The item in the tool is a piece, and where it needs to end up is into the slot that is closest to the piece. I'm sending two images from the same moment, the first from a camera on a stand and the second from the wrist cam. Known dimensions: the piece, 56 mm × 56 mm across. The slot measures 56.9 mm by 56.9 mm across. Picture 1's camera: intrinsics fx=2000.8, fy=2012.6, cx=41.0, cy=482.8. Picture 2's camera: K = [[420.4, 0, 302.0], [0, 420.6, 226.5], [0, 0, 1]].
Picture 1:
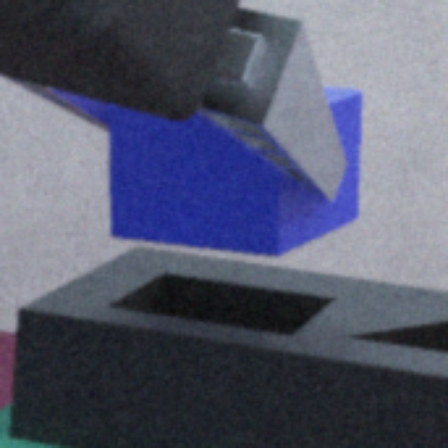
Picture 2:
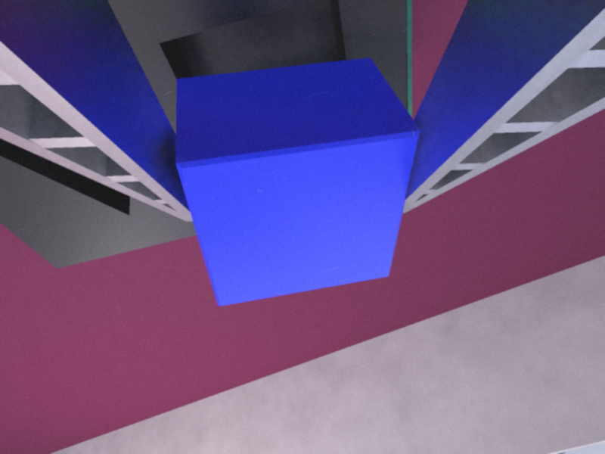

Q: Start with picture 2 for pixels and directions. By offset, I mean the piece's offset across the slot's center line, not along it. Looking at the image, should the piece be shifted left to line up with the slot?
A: Yes
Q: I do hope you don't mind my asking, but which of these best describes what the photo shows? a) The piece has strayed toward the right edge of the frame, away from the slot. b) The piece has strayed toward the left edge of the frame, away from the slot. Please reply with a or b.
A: a
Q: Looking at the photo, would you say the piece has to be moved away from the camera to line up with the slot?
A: No
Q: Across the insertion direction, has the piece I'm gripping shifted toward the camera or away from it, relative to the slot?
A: It has shifted away from the camera.
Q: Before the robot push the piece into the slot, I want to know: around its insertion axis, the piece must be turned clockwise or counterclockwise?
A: Counterclockwise
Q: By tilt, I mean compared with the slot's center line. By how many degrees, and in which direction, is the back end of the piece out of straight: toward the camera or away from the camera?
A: 3°, toward the camera
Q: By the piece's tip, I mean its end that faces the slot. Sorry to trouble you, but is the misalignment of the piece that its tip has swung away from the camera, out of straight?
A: Yes
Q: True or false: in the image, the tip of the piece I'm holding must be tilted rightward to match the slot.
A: True
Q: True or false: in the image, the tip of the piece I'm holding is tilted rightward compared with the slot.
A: False
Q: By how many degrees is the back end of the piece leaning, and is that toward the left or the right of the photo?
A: 4°, toward the right.
